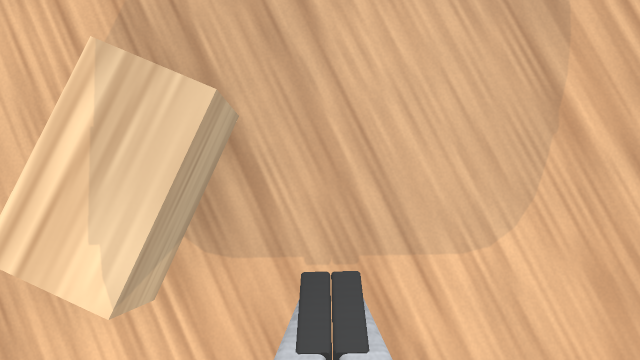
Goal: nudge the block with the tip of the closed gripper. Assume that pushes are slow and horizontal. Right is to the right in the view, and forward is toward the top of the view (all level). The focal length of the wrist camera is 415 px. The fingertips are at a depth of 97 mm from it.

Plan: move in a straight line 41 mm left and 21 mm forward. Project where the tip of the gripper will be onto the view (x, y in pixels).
(159, 191)

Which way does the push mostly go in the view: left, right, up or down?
left

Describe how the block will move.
It slides along with almost no turn.
